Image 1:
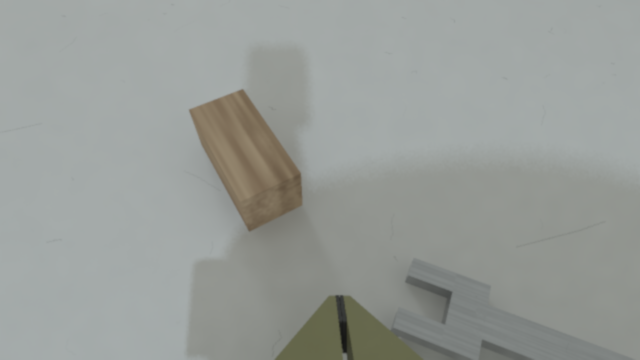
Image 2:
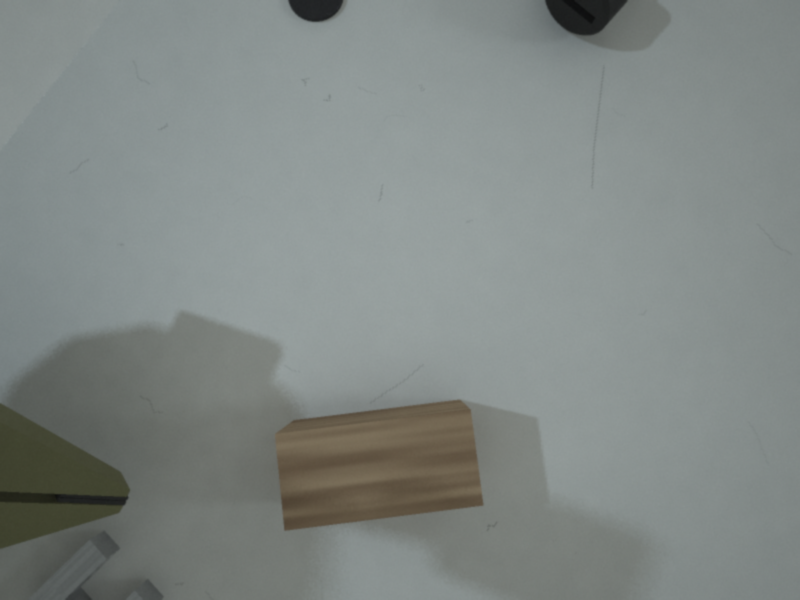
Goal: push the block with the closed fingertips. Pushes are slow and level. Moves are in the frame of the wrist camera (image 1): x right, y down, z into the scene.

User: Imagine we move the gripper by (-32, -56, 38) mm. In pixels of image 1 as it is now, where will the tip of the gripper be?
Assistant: (274, 176)

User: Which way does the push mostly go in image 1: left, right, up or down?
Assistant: up

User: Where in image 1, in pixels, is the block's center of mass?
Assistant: (245, 157)

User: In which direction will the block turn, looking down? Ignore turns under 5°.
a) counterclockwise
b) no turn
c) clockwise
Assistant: a
